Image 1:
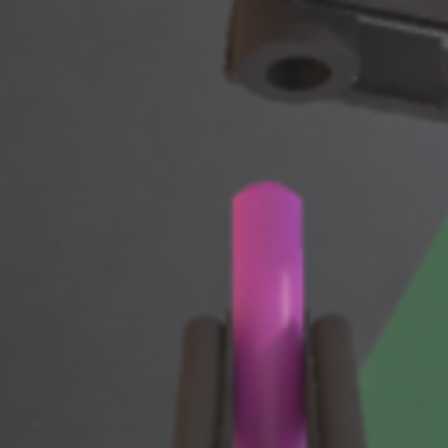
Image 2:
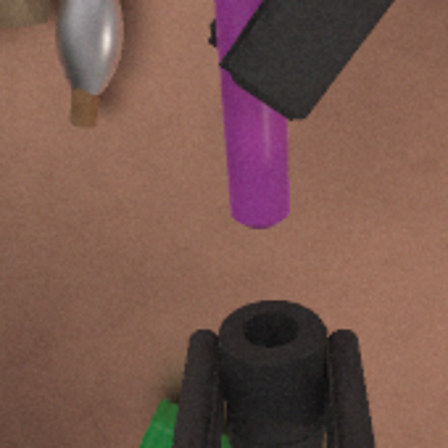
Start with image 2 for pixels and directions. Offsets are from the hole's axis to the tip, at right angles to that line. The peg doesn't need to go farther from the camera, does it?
No, it doesn't.
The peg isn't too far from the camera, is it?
Yes, it is.
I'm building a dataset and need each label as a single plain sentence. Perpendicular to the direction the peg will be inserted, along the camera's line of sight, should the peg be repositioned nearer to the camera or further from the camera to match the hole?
It should be repositioned nearer to the camera.
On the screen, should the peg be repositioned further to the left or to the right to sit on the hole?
It should be repositioned further to the right.
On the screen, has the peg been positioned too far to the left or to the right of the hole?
It has been positioned too far to the left.
